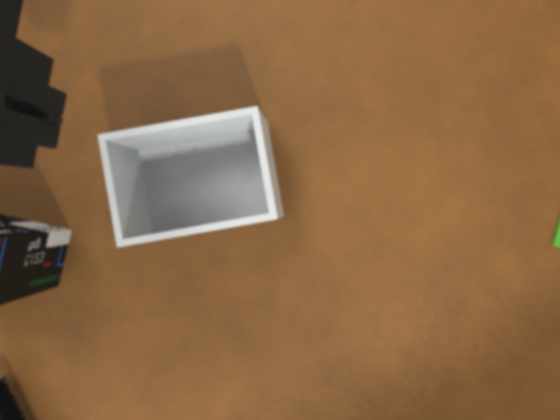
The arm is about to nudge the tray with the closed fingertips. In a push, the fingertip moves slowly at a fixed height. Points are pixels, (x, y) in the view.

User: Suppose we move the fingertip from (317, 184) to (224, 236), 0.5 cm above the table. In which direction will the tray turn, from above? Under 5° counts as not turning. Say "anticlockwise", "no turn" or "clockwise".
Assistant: clockwise
